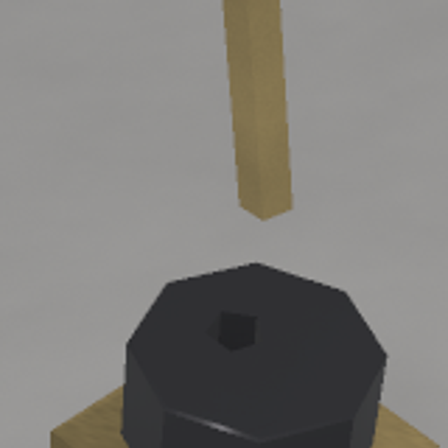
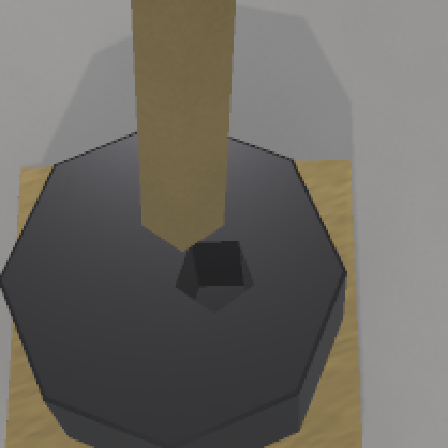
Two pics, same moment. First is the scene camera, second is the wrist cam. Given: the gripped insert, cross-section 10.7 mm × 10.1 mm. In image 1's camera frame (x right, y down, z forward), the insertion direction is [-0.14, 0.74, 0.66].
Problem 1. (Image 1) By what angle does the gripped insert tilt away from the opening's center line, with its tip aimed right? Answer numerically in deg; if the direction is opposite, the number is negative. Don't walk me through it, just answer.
8
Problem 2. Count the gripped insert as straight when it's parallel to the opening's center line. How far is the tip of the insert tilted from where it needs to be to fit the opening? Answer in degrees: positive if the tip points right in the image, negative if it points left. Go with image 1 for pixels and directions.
+8°
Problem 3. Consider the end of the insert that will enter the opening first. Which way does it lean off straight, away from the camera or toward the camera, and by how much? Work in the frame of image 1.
Away from the camera, 3°
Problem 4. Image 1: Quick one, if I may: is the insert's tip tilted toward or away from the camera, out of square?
Away
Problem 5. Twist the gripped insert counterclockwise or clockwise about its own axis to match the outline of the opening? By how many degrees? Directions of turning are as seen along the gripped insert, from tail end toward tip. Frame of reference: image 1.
0 degrees
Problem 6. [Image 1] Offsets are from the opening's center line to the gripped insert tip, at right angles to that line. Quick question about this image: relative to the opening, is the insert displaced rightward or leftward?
It's displaced rightward.
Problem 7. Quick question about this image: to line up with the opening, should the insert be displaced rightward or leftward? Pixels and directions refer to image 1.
It should be displaced leftward.
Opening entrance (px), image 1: (235, 330)
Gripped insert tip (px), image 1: (267, 201)
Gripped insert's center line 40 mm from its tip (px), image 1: (256, 43)
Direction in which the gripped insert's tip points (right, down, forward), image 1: [-0.01, 0.72, 0.70]
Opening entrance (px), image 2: (214, 273)
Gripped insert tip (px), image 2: (183, 213)
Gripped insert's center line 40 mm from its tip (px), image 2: (183, 47)
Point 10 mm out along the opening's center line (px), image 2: (210, 252)
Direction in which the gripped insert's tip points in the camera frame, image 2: [-0.07, 0.51, 0.86]
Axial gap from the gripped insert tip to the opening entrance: 35.0 mm
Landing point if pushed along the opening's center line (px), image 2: (199, 291)
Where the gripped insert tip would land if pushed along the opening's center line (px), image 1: (253, 330)
